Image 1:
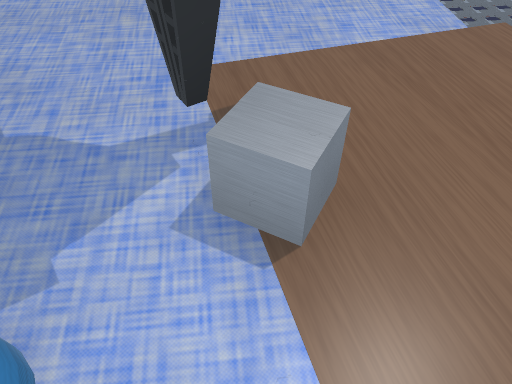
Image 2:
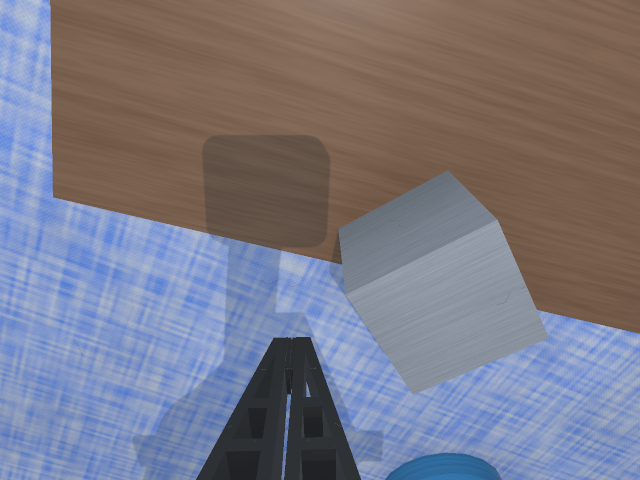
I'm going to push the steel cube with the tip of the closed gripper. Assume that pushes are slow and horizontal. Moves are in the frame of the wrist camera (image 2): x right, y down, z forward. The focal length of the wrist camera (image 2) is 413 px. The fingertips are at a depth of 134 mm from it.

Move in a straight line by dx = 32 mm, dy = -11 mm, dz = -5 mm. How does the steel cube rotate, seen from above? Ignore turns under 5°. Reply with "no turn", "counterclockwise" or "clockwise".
no turn

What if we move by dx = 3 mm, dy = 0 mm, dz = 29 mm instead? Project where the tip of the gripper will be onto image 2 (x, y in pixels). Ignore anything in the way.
[306, 330]

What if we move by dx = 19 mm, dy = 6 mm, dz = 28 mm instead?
[344, 346]

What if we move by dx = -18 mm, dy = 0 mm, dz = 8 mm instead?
[242, 343]

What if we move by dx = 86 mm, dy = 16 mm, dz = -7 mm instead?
[571, 406]

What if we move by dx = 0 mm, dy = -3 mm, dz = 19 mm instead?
[296, 327]

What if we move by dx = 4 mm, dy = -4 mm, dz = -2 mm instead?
[305, 340]

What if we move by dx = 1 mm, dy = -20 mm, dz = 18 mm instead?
[298, 282]
